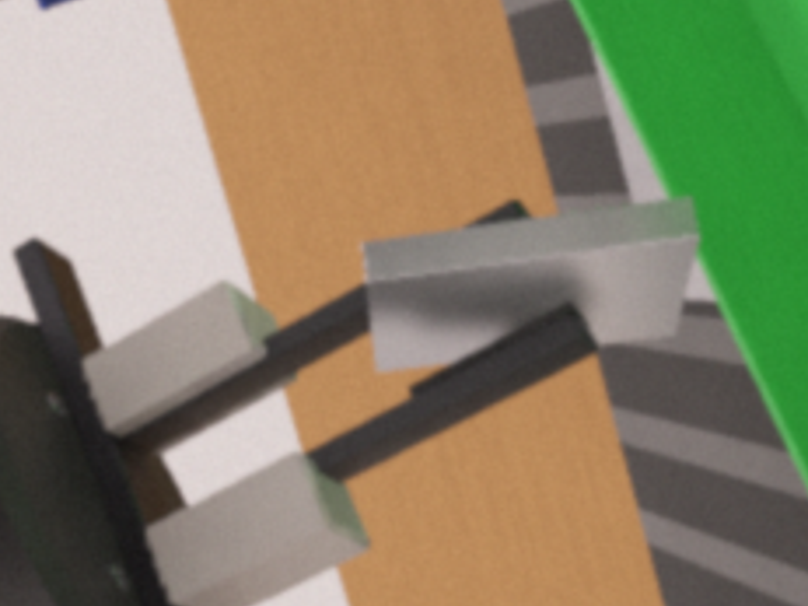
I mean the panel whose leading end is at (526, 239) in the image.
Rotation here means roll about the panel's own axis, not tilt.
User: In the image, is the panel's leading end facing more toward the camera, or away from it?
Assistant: Toward

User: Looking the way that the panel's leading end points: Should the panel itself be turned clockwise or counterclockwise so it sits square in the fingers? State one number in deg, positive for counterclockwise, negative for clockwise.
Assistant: -16

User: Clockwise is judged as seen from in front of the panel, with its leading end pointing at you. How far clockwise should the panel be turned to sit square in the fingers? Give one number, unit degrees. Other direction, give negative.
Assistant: -16

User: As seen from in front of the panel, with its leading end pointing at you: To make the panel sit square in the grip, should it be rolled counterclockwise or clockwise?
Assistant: Counterclockwise

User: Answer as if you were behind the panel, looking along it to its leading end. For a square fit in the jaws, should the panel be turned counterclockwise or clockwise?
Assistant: Clockwise
